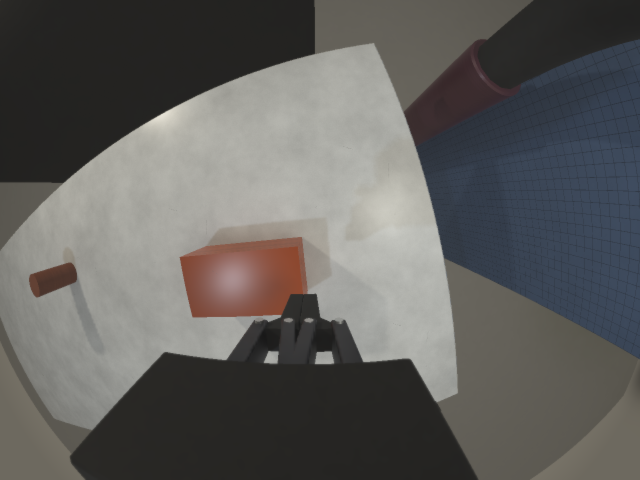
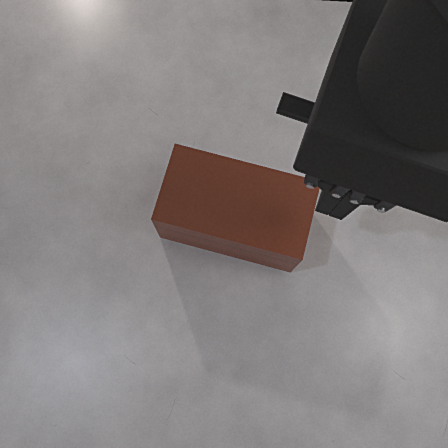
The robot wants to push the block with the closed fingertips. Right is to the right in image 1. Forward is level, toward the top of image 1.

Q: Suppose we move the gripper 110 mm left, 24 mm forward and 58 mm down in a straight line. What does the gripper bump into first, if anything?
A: The block
